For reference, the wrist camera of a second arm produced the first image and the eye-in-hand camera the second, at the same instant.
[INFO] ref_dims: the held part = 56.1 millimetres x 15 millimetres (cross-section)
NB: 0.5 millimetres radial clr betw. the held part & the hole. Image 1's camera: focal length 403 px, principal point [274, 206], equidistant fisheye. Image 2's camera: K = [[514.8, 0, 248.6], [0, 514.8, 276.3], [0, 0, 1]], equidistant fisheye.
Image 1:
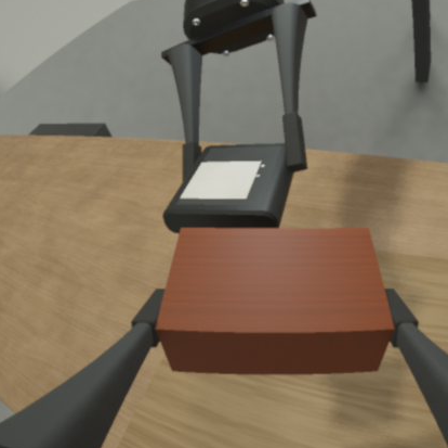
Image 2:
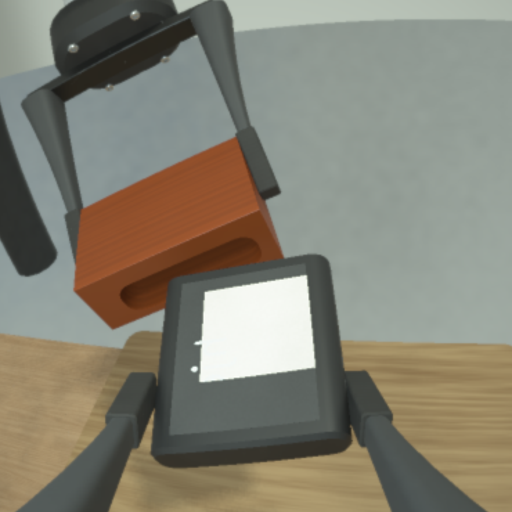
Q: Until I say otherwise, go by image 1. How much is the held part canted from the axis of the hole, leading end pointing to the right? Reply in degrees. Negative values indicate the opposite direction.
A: -10

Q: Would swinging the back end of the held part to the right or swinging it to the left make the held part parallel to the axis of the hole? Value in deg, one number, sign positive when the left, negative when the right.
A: 10

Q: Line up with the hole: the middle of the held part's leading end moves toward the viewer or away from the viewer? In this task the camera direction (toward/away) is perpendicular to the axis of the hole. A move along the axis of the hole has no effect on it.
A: away

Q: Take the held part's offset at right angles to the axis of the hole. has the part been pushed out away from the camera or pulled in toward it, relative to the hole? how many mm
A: pulled in toward the camera, 1.4 mm

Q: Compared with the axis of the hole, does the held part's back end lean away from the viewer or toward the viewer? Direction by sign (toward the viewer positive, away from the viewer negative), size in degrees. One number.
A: 1

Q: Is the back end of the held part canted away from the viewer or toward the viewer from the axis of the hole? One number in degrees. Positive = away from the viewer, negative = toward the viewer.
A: -1

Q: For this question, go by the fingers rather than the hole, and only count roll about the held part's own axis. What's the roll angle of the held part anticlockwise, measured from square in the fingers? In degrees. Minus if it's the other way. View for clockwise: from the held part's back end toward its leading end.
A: 14

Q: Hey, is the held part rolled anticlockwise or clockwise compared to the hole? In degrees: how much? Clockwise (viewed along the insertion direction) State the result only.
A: 7° clockwise
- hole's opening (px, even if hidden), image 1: [266, 256]
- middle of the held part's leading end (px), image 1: [217, 224]
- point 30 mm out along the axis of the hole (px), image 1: [267, 212]
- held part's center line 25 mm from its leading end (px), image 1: [231, 192]
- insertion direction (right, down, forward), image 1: [0.00, 0.61, -0.79]
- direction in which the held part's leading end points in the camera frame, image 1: [-0.18, 0.60, -0.78]
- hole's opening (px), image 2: [189, 275]
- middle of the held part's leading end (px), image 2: [247, 276]
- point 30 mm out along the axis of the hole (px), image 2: [198, 338]
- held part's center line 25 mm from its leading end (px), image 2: [248, 338]
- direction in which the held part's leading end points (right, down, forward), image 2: [-0.01, -0.76, 0.65]
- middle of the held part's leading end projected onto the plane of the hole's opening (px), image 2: [240, 245]
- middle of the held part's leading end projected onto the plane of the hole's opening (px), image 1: [213, 249]
